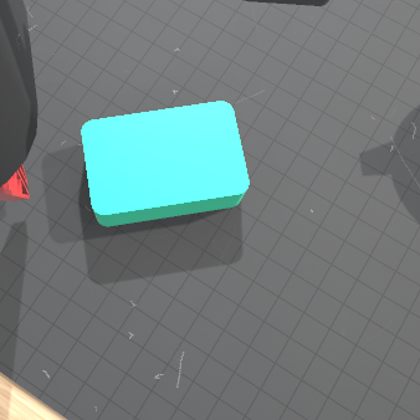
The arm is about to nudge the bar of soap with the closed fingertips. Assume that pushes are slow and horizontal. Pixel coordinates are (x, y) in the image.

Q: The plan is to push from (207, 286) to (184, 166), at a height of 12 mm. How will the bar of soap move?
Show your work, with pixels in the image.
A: In the image, it goes mostly up.
The center of mass is at (163, 164).
The push's line passes right of the center of mass.
Pushing up, right of the center of mass, turns it counterclockwise.
Answer: It slides, and turns counterclockwise by about 20° (seen from above).
